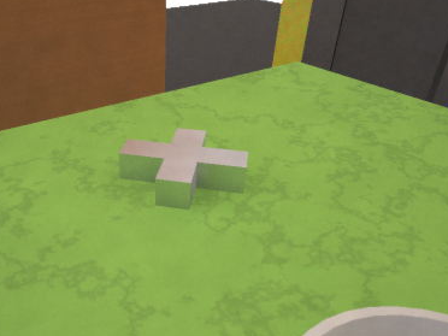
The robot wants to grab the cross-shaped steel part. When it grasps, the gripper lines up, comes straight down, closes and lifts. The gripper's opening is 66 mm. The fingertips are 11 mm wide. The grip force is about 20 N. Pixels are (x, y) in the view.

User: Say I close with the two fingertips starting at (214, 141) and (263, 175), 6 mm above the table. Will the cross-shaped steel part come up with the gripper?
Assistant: No
